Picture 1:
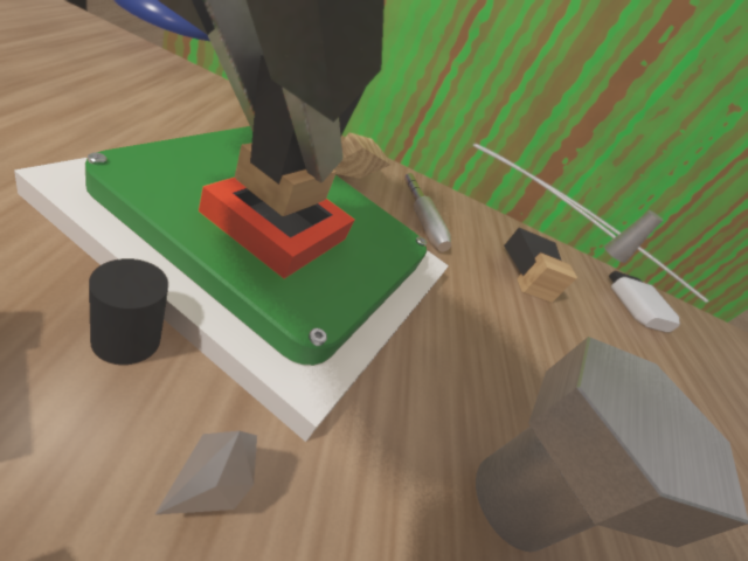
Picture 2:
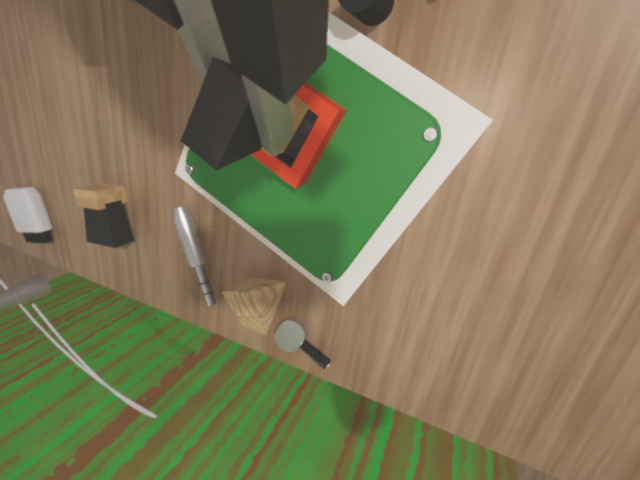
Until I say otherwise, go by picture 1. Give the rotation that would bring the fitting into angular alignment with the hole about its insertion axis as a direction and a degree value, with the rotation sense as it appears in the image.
anticlockwise 3 deg
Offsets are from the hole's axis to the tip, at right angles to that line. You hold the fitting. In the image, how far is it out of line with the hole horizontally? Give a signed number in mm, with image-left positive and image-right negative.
+2.6 mm
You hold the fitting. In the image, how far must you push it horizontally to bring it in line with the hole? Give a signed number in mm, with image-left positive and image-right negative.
-2.6 mm
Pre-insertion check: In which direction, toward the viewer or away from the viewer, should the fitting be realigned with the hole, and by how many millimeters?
Away from the viewer, 5.0 mm
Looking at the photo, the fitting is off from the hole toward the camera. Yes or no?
Yes
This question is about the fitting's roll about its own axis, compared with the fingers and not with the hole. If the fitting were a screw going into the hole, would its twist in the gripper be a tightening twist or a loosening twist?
It would be a tightening twist of 4 degrees.
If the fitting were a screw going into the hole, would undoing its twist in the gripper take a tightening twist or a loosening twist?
It would take a loosening twist of 4 degrees.
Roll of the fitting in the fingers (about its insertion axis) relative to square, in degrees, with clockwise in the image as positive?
4°
